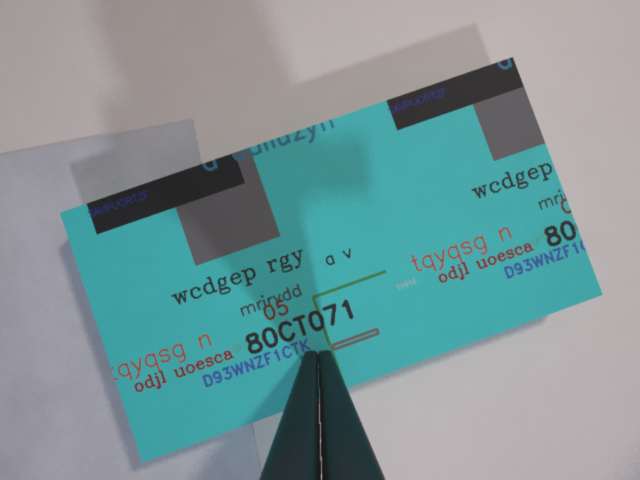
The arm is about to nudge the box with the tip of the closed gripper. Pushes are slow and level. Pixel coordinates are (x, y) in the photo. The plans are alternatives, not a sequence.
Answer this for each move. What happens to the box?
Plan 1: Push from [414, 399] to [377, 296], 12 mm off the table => It slides, and turns counterclockwise by about 5° (seen from above).
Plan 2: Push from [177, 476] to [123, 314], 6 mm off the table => It slides, and turns clockwise by about 25° (seen from above).
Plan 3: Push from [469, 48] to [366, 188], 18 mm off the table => It slides, and turns clockwise by about 15° (seen from above).
